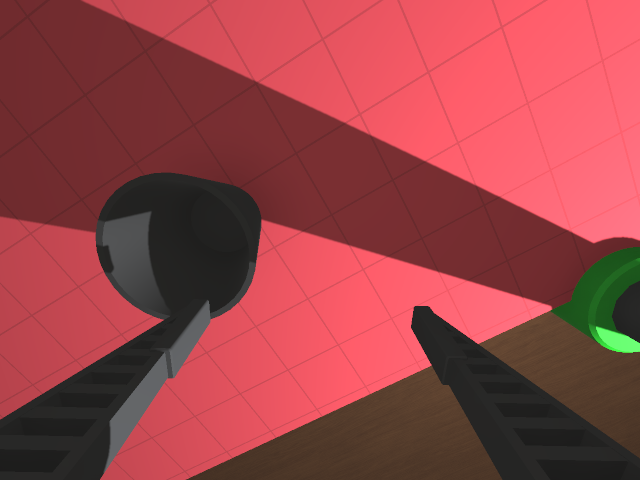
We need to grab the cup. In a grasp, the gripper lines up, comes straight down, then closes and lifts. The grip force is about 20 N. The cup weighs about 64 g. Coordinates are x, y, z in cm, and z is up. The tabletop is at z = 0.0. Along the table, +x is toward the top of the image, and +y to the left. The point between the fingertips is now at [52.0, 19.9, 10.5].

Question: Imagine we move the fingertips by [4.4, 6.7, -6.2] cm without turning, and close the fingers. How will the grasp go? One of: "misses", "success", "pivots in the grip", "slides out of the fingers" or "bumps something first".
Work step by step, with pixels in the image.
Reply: Open fingertips: [131, 197] and [281, 203]
Their height above the table: 4.3 cm
Way in: clear.
The fingers overlap it by 3.9 cm from their tips.
Width at the pads: 7.1 cm
Once gripped, the pads press on it about 20° from head-on.
Weight: about 64 g
Center of mass: [207, 232], 2.2 cm horizontally from the middle of where it's gripped
The pads can hold that.
Answer: success

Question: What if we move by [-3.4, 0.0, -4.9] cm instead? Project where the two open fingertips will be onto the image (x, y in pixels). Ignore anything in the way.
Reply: [242, 319] and [383, 323]

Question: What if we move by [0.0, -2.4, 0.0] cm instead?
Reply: [262, 310] and [463, 316]

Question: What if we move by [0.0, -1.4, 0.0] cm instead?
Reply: [241, 310] and [442, 316]

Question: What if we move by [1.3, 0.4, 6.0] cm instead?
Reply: [103, 389] and [477, 398]
